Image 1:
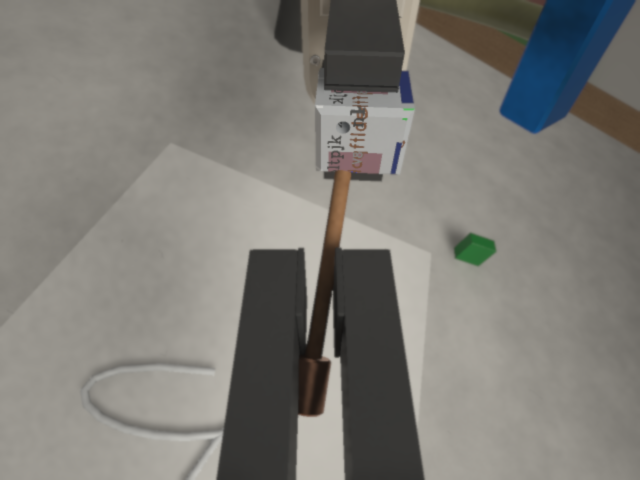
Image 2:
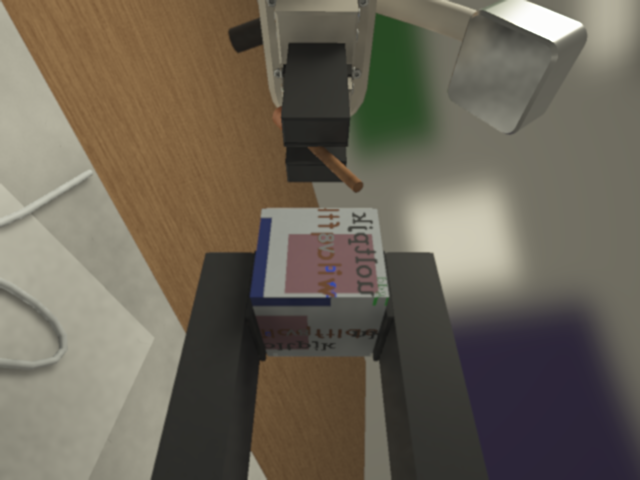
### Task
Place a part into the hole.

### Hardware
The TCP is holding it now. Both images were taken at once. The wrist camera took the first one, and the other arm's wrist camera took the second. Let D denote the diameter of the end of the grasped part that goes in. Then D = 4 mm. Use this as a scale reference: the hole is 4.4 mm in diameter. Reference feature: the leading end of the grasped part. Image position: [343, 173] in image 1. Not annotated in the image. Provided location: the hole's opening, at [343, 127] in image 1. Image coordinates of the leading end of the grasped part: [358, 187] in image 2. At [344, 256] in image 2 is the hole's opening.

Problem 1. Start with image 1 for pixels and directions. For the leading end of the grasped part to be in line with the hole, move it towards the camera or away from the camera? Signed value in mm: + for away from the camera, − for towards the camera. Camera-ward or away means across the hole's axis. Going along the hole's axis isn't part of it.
5.4

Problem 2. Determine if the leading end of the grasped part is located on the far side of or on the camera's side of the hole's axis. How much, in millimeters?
5.4 mm to the camera's side

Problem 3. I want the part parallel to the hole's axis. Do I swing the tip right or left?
Left

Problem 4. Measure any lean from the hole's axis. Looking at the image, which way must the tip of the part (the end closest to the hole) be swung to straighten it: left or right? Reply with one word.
left

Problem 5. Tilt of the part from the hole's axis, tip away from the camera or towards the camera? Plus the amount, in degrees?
29.2 deg towards

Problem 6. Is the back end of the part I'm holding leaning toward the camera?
No.

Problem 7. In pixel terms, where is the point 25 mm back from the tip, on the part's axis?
[326, 274]

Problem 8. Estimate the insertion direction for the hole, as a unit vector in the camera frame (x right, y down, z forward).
[0.07, -0.79, 0.61]

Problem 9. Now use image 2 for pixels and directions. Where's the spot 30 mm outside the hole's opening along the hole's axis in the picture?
[340, 180]

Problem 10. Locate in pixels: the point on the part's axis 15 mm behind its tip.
[333, 163]

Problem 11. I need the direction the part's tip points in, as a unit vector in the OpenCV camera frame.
[0.49, 0.61, -0.62]

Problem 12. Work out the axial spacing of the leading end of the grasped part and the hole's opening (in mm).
26.3

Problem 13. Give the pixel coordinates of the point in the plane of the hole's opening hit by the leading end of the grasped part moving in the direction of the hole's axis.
[364, 255]

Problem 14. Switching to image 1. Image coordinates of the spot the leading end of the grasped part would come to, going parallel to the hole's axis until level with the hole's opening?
[345, 111]

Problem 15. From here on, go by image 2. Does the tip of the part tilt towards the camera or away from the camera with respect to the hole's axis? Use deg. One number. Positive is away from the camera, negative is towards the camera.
-3.1

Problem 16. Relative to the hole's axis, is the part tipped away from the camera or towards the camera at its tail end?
Away
